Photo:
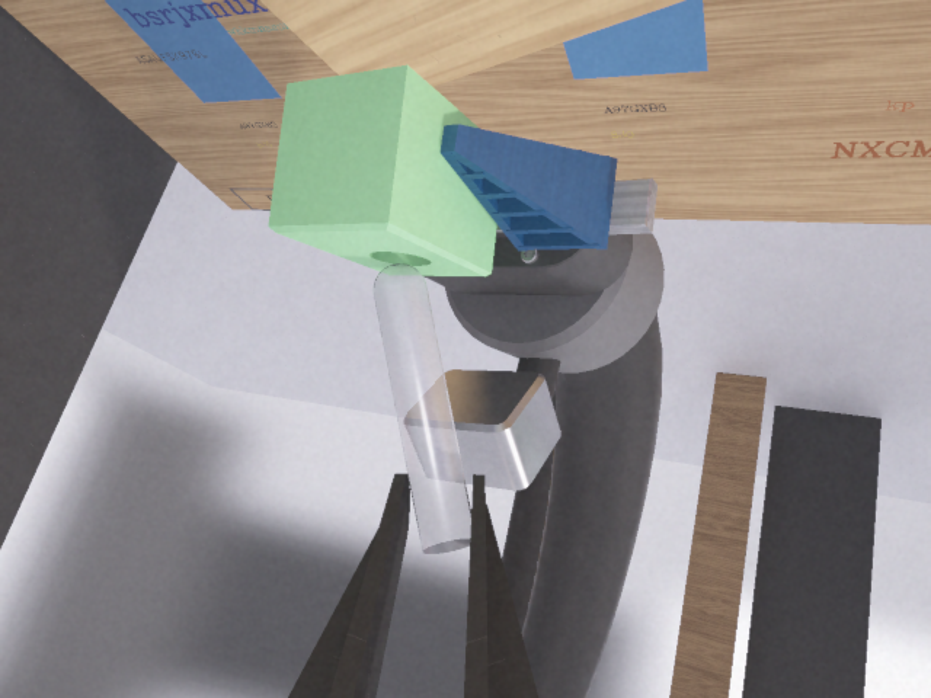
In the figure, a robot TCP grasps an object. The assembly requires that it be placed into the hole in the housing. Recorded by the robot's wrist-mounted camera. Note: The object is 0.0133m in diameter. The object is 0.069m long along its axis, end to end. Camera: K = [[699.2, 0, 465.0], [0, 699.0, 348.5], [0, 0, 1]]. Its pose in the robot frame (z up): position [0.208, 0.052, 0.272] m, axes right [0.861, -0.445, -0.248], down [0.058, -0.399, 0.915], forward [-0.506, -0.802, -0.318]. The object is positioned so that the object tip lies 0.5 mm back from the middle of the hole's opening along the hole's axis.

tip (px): (395, 264)
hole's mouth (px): (400, 259)
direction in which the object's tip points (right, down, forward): [-0.20, -0.98, 0.07]
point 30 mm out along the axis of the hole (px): (385, 384)
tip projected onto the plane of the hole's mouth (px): (395, 262)
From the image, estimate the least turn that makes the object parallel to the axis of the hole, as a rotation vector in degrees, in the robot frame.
[-9, -15, -4]
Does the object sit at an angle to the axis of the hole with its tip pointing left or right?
left
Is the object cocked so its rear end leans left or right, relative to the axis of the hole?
right
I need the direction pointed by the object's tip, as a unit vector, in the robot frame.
[-0.26, 0.42, -0.87]
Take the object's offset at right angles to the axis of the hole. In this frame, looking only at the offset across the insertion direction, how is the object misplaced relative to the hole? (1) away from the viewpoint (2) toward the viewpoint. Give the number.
1
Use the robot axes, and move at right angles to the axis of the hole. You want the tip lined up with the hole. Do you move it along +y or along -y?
+y
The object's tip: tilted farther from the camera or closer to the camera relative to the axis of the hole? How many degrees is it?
2 degrees farther
